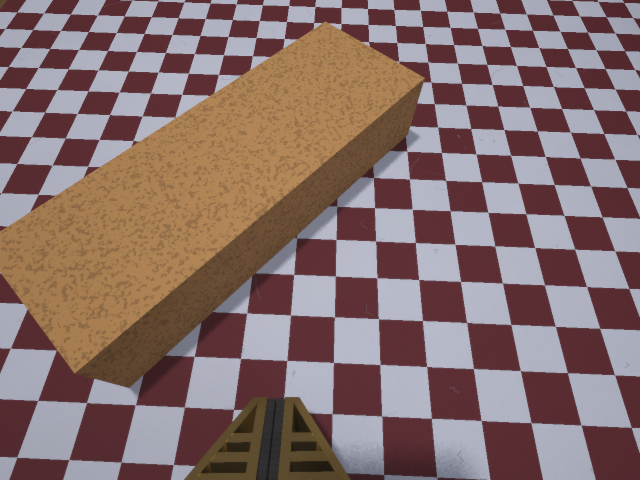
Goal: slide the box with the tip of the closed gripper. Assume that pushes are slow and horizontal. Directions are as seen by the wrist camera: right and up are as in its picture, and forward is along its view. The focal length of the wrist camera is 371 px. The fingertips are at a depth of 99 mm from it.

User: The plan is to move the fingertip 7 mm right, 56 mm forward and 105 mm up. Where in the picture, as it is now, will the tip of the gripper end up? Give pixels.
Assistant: (308, 100)

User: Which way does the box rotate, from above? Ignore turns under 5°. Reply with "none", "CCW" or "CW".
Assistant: CCW
